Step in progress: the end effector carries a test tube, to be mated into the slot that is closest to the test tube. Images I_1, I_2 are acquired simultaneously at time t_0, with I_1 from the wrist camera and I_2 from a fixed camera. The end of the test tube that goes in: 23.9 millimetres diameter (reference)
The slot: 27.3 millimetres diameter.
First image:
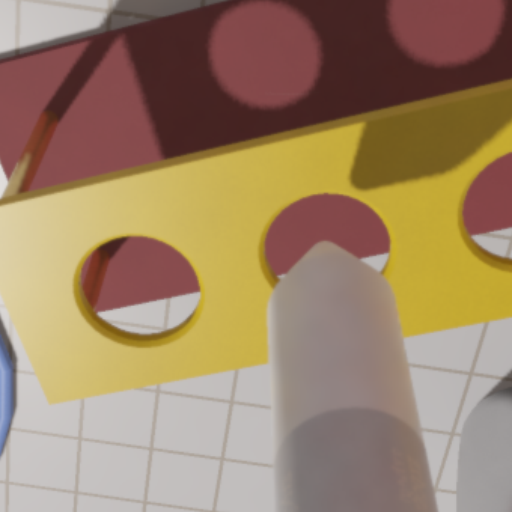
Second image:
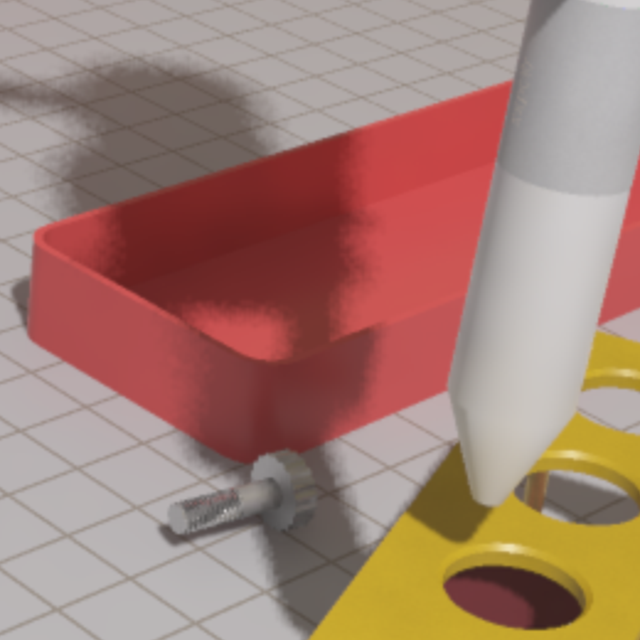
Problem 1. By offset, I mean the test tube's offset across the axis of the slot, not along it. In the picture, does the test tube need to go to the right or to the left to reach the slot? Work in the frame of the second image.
It needs to go to the right.
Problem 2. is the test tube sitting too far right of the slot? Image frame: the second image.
no
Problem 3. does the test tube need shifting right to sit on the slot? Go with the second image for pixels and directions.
yes
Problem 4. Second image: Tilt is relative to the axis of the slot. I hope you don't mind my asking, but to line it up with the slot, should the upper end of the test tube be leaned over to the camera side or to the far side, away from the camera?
Camera side
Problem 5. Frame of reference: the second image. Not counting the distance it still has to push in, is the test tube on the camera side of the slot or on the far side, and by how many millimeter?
On the far side, 3 mm.
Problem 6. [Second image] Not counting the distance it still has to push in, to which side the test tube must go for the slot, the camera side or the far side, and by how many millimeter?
To the camera side, 3 mm.
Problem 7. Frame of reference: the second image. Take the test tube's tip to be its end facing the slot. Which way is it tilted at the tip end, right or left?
left
